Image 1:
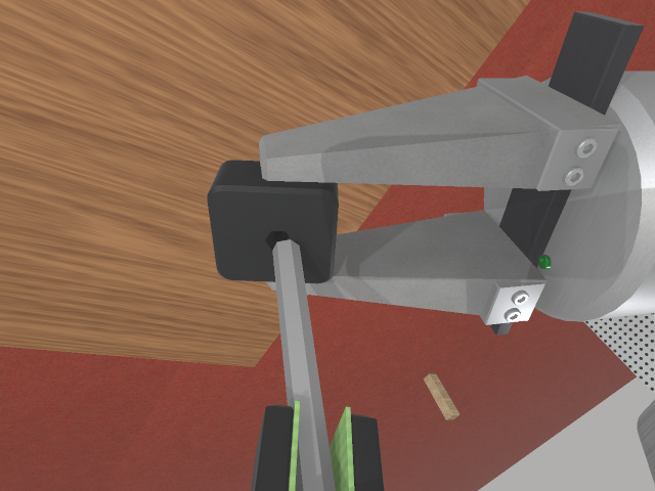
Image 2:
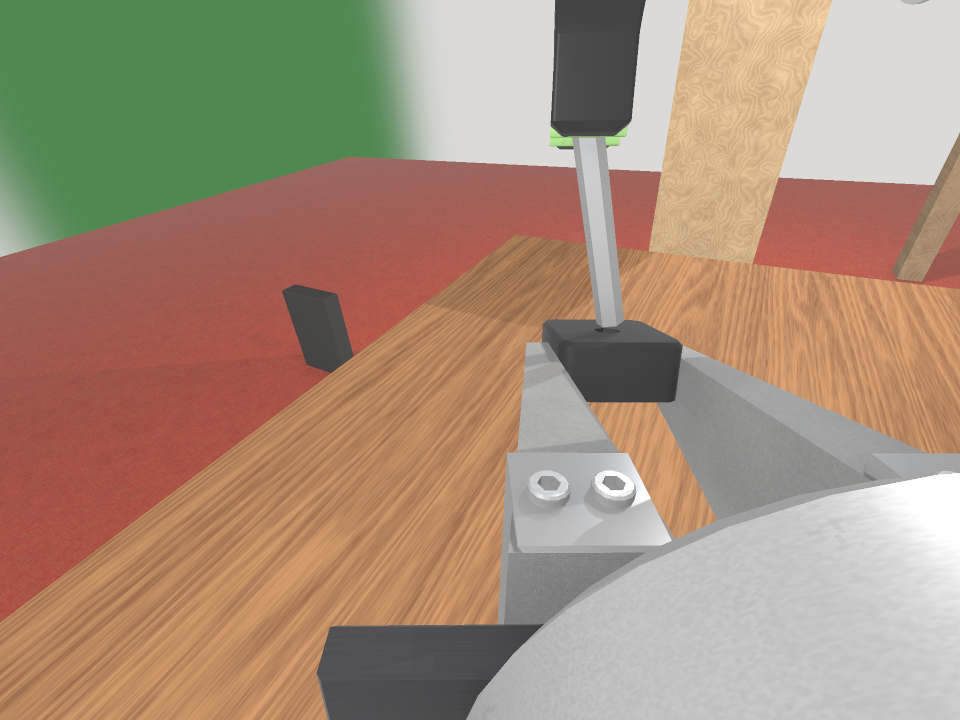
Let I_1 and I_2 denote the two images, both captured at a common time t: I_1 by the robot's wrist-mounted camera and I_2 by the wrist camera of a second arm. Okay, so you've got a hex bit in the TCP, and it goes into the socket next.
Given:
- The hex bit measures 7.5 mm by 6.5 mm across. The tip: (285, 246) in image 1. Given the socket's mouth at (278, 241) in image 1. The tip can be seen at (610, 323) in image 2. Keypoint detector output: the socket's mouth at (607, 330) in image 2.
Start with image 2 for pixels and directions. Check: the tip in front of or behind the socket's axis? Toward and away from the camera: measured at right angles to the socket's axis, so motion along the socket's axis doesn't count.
In front
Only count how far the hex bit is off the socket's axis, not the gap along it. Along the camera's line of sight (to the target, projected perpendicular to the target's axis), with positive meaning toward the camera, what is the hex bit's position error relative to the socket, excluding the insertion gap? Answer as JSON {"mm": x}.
{"mm": 2.0}
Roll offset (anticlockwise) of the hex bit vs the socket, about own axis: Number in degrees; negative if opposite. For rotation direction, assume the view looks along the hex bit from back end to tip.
10
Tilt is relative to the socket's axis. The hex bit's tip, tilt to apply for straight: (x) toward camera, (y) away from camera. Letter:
x
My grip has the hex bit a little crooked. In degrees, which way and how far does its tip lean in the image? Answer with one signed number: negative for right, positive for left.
-11°
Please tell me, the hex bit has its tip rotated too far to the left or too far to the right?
Too far to the right.
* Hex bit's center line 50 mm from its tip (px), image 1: (309, 436)
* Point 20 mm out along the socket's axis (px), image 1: (271, 289)
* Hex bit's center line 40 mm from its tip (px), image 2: (592, 174)
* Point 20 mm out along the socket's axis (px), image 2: (613, 259)
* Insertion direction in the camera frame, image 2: [-0.01, 0.96, 0.27]
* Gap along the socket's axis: 2.5 mm
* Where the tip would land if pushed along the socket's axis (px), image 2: (609, 332)
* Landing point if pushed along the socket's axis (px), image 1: (286, 241)
